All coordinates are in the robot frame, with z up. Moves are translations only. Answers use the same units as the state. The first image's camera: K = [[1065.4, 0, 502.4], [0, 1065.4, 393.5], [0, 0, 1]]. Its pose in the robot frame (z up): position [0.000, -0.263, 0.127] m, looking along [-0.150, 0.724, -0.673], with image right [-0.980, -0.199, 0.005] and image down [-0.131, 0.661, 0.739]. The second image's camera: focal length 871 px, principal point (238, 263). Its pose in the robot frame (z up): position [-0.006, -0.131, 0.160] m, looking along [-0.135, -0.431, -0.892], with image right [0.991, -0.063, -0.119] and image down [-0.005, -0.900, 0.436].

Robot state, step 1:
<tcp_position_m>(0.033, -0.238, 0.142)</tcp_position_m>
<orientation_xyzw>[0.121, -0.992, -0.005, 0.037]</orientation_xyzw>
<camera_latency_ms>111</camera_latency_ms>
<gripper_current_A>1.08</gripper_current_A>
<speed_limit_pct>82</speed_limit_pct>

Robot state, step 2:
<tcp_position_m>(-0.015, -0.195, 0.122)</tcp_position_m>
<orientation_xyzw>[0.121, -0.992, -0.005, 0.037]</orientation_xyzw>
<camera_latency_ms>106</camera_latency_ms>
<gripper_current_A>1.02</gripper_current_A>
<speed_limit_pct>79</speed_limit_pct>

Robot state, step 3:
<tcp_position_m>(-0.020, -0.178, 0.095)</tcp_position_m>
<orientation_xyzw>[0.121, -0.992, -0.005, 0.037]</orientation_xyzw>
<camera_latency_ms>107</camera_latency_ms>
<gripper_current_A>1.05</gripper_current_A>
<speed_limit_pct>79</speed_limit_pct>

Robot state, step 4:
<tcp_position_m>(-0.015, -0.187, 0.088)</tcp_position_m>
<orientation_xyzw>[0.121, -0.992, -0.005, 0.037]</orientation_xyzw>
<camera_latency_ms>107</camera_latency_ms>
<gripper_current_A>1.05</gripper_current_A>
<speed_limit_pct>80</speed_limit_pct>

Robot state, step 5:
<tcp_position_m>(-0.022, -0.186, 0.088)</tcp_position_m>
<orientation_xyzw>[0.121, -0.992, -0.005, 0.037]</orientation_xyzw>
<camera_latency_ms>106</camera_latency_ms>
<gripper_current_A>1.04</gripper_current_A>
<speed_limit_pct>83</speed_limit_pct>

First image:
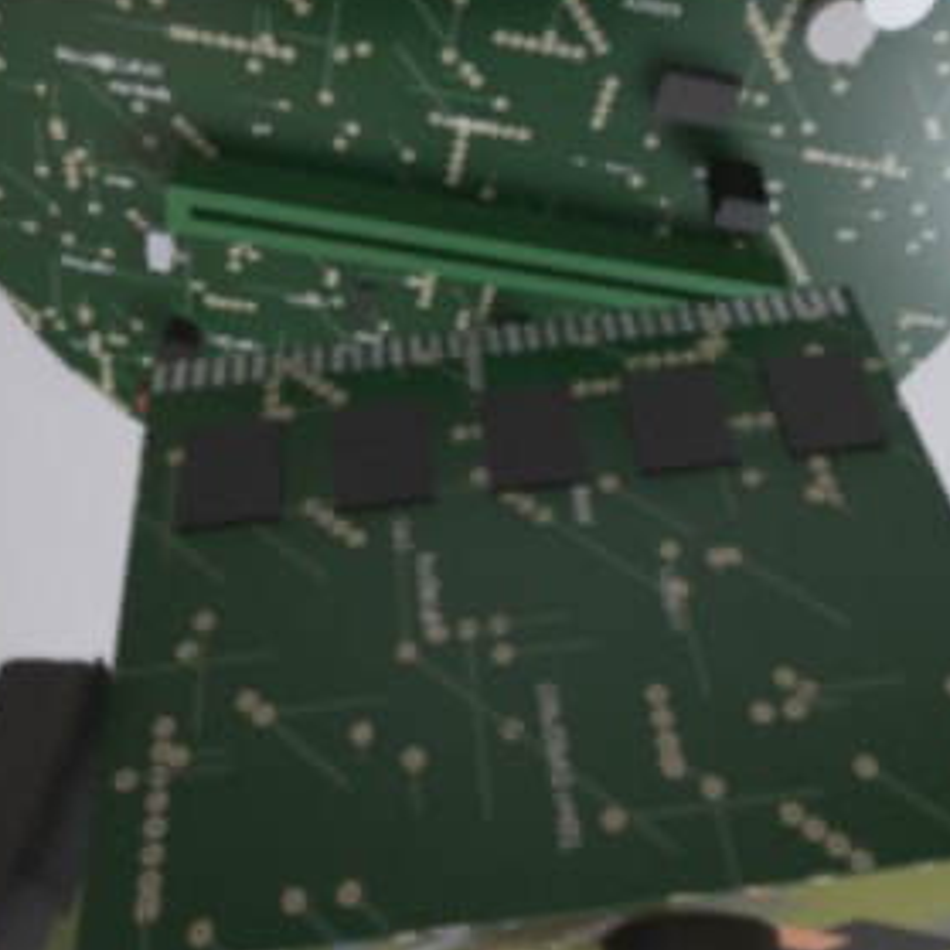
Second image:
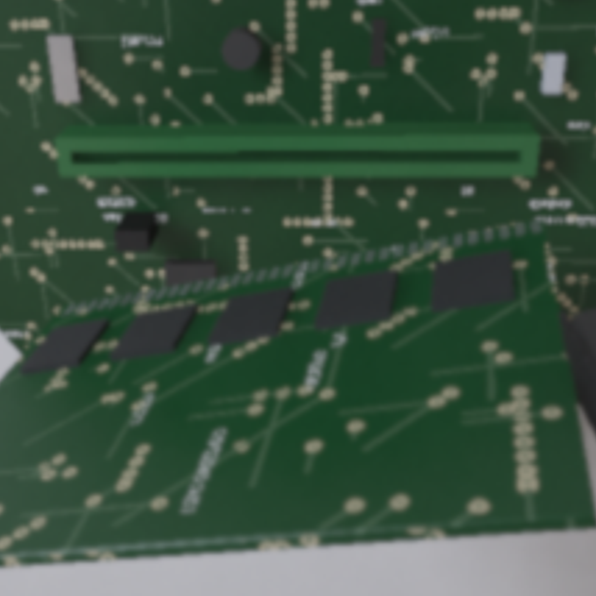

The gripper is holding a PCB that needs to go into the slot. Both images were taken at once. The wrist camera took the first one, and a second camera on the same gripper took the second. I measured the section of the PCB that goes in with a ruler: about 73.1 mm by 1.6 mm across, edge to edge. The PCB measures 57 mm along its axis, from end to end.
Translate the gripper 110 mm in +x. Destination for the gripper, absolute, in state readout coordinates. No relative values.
(0.088, -0.186, 0.088)
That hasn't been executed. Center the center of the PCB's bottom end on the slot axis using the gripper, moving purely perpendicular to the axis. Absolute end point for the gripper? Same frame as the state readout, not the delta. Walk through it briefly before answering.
Now at (-0.022, -0.186, 0.088)
Move by (0.000, 0.010, 0.000)
x: -0.022 + 0.000 = -0.022
y: -0.186 + 0.010 = -0.176
z: 0.088 + 0.000 = 0.088
=> (-0.022, -0.176, 0.088)
